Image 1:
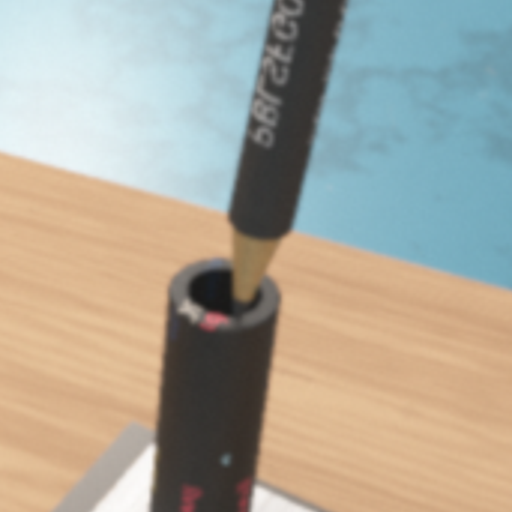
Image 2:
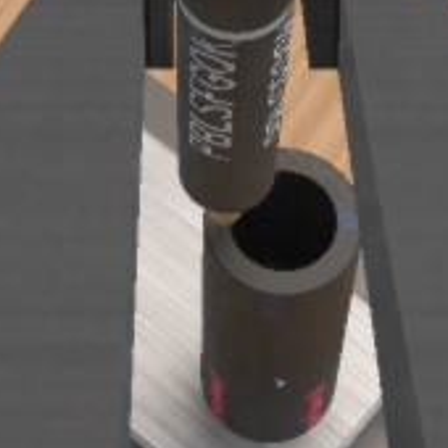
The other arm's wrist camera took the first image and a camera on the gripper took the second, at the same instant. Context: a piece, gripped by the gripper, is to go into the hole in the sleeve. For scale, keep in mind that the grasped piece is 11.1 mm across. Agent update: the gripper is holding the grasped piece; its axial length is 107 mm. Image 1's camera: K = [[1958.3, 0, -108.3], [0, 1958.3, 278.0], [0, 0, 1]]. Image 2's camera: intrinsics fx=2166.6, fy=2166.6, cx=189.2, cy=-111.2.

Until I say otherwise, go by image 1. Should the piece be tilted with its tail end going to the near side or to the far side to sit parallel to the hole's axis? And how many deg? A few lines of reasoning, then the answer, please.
Lower end at [237, 318]
50 mm back along its center line: [293, 76]
If it were straight, that would be at [266, 77]
The difference has a component of 4.6 px to the far side
At about 3.59 px/mm, that's 4.6 / 3.59 = 1.3 mm
Its tail end leans asin(1.3 / 50) = 1° that way, so its lower end points to the near side
Answer: 1 degree to the near side
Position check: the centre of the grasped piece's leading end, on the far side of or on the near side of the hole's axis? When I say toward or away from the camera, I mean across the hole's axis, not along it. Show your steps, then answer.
Image 1: lower end at [237, 318], hole at [224, 292]
Image 2: lower end at [223, 225], hole at [283, 220]
Let g be the gap along the axis, d the offset away from image 1's camera, and s the offset to the right in image 1
s ≈ 2.7 mm
In image 1 it looks -4.2 mm out along the axis: 0.77 g + 0.64 d = -4.2
In image 2 it looks -7.2 mm across the axis (right is positive): 0.99 d - 0.17 s = -7.2
Solving: g = 0.2 mm, d = -6.8 mm
Answer: Near side
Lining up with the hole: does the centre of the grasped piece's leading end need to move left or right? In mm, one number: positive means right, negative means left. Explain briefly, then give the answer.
Lower end at [237, 318], hole at [224, 292]
Gap along the axis ≈ 0.2 mm
Pushed straight in, it lands at [237, 319]
Its miss has a component of 16.0 px right
Scale that way ≈ 5.84 px/mm
Offset = 16.0 / 5.84 = 2.7 mm
Answer: -2.7
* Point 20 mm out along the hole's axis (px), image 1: [234, 201]
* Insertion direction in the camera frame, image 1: [0.02, 0.76, 0.64]
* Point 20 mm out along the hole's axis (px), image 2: [289, 152]
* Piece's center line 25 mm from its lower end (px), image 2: [227, 156]
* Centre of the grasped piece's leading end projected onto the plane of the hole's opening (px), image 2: [223, 225]
